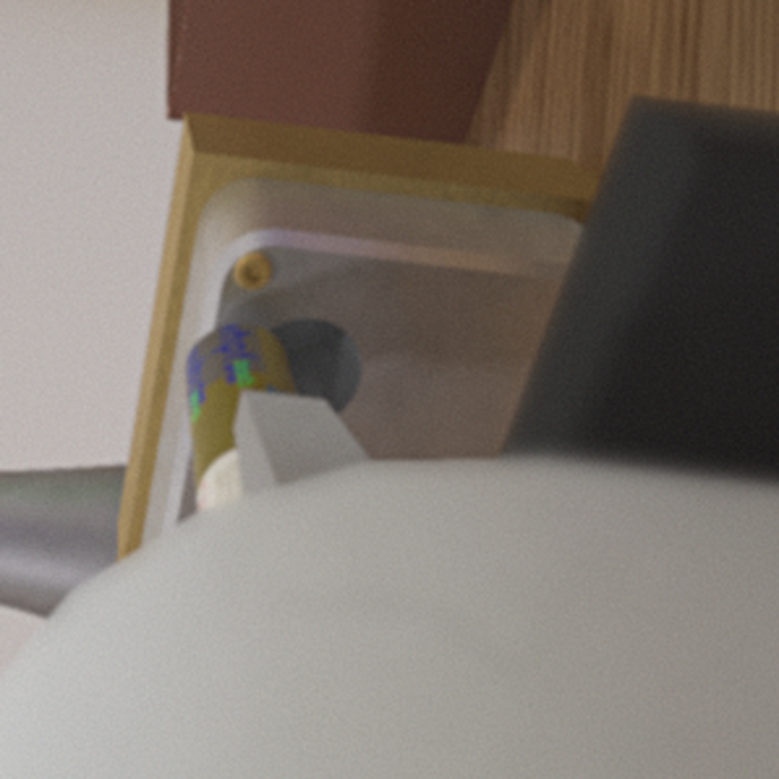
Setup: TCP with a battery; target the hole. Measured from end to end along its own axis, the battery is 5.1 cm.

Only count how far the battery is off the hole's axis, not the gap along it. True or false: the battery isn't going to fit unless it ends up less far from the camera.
False

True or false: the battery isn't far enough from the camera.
True

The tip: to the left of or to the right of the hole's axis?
left

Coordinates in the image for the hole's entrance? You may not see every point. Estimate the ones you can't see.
[302, 374]

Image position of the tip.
[235, 371]

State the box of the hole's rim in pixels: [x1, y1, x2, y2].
[243, 318, 361, 428]

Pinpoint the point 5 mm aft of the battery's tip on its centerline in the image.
[238, 386]

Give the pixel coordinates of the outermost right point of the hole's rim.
[360, 357]

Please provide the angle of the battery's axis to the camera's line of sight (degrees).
25°

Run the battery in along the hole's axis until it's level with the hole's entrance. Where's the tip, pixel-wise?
[232, 356]
